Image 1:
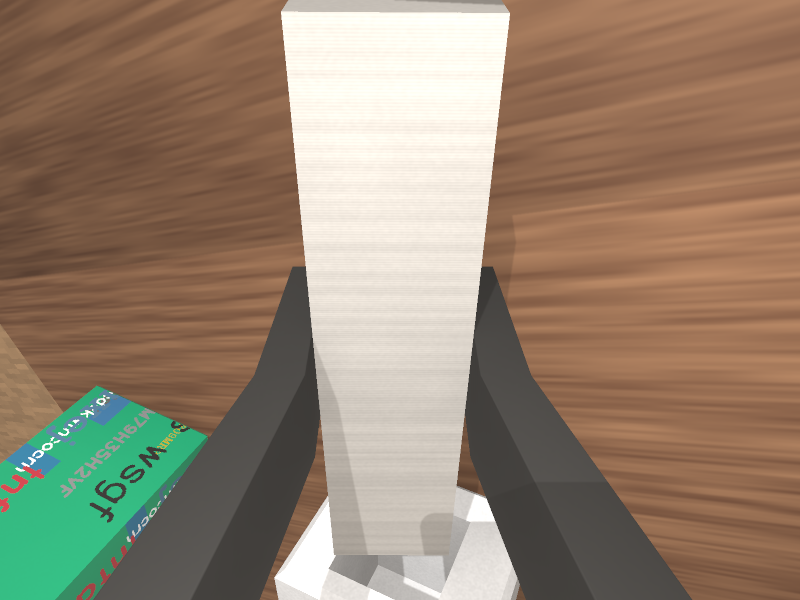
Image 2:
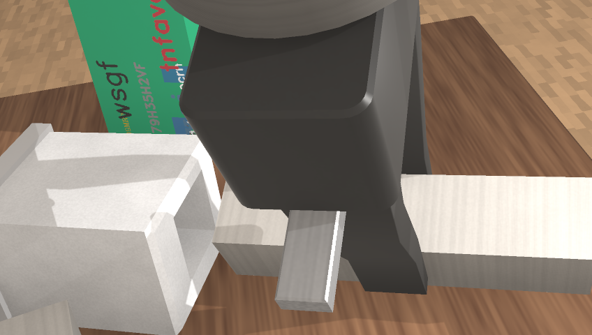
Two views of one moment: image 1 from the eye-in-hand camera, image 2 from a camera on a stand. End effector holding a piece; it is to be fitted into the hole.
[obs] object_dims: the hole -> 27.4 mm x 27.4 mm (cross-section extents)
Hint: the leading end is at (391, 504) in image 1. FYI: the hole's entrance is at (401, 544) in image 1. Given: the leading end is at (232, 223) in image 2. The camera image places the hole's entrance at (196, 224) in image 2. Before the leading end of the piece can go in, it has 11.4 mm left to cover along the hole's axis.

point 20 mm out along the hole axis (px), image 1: (403, 496)
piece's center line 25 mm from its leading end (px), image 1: (391, 439)
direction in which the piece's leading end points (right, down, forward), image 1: [-0.01, 0.80, 0.60]
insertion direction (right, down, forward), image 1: [-0.01, 0.81, 0.59]
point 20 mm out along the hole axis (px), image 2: (251, 227)
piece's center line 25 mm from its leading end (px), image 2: (301, 226)
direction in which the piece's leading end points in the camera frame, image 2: [-0.96, -0.02, 0.28]
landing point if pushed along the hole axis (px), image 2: (201, 222)
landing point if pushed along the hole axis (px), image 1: (391, 531)

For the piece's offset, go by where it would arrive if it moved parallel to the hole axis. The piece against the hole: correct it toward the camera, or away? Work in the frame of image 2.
toward the camera

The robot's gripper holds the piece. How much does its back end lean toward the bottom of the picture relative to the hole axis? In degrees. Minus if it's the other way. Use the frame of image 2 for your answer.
-0.7

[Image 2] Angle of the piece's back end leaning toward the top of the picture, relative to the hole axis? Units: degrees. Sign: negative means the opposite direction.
0.7

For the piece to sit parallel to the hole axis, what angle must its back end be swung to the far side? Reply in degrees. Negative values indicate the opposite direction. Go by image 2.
1.0

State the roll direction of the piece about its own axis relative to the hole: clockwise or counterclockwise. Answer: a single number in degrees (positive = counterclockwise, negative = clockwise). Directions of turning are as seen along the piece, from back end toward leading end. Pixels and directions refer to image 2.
25.1

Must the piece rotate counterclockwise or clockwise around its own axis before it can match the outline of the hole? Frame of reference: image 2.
clockwise

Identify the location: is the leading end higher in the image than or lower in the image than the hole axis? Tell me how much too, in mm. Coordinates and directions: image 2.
higher, 1.0 mm

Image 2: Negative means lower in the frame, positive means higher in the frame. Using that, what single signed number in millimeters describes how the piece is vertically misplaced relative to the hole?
+1.0 mm
